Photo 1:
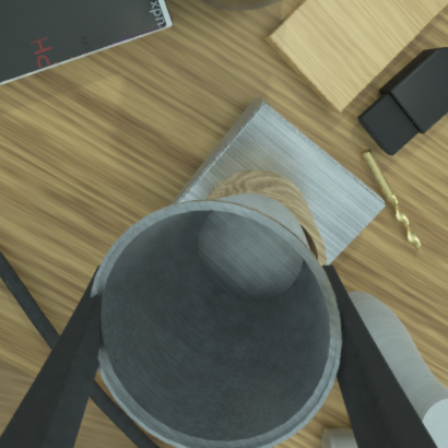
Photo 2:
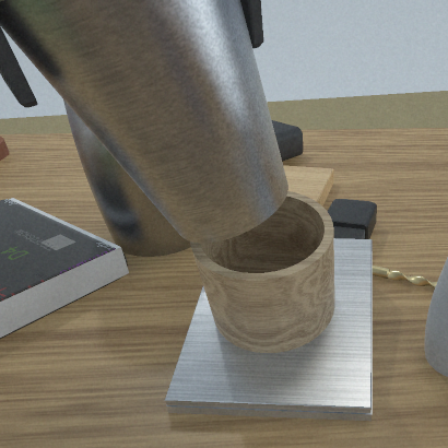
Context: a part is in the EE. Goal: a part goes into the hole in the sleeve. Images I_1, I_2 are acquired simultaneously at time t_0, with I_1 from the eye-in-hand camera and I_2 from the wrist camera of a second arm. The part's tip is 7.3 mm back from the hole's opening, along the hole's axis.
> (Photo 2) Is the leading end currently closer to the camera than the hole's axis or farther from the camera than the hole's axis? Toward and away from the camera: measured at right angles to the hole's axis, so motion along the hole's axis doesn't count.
farther

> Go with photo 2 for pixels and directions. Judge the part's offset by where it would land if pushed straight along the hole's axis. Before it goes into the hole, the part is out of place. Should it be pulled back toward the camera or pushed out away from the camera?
Pulled back

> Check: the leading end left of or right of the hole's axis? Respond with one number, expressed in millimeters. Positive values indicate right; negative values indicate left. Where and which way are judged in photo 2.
-8.4

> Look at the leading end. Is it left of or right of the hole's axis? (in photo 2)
left

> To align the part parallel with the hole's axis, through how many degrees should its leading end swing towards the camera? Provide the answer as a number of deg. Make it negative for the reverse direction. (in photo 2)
-6.1

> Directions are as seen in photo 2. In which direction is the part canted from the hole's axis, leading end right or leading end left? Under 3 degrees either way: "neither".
right

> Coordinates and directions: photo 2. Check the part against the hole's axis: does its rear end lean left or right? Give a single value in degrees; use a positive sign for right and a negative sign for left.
-14.6

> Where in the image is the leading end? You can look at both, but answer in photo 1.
[250, 248]

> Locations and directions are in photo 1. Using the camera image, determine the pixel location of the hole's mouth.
[261, 263]

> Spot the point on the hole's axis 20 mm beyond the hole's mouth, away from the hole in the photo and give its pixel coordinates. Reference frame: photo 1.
[266, 292]

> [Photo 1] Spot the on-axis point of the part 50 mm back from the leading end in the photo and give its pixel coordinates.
[225, 296]

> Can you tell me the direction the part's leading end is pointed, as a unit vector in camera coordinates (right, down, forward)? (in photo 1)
[0.19, -0.04, 0.98]

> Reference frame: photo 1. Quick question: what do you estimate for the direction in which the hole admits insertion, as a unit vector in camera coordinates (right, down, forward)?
[0.00, -0.23, 0.97]

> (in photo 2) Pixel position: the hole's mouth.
[262, 230]

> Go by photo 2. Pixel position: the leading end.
[232, 204]

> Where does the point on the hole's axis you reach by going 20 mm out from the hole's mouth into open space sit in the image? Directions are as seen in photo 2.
[254, 179]

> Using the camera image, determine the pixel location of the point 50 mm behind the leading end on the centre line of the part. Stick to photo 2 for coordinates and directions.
[150, 46]

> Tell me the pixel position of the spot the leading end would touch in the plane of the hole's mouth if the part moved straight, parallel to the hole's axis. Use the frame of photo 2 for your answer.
[236, 221]

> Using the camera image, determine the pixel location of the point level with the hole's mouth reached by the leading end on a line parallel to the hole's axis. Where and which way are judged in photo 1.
[248, 239]

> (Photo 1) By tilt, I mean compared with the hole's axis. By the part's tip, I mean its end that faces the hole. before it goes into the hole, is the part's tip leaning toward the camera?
no

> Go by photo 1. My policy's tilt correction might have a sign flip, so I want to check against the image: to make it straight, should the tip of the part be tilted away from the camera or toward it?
The tip should be tilted toward the camera.

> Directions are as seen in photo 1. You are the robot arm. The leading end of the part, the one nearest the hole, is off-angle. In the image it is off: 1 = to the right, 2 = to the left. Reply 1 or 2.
1
